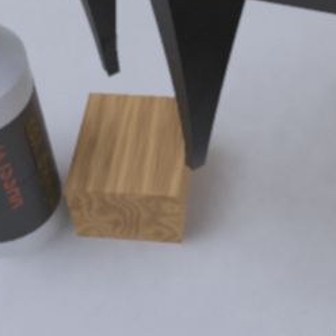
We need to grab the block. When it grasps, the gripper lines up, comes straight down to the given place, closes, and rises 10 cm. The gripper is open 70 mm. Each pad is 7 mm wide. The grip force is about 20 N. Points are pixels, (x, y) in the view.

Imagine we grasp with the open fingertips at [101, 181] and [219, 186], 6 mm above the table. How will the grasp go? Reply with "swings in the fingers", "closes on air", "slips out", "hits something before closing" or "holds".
hits something before closing
